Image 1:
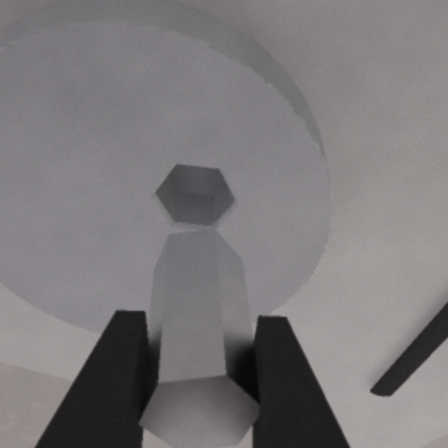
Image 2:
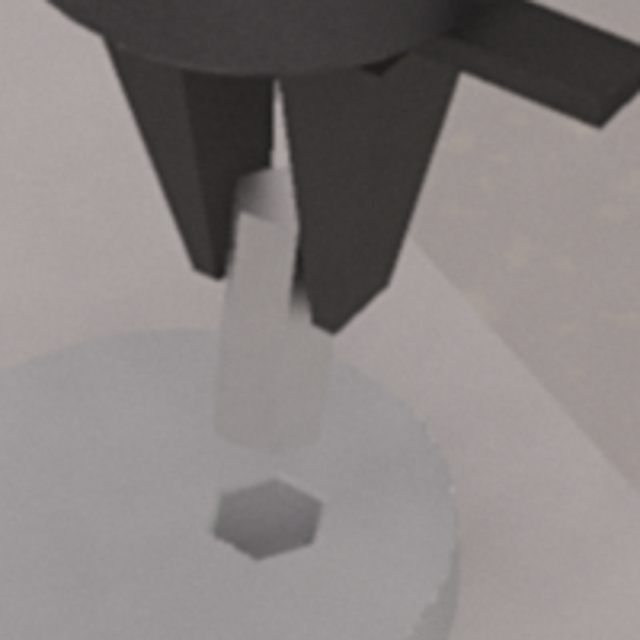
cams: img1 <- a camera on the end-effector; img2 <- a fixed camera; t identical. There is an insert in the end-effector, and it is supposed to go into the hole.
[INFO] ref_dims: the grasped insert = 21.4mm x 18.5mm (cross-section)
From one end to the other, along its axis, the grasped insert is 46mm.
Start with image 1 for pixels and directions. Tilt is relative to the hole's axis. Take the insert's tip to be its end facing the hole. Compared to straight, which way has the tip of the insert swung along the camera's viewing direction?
Away from the camera

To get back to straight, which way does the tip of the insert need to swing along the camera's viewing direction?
Toward the camera

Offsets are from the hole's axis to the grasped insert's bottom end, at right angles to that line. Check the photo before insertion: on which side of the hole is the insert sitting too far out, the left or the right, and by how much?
The right, 1.8 mm

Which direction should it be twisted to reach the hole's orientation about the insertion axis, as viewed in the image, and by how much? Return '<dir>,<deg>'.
clockwise,13

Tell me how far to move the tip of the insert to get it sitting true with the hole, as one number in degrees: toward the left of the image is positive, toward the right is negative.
-2°

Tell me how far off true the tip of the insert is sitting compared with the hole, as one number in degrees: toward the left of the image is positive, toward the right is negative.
2°
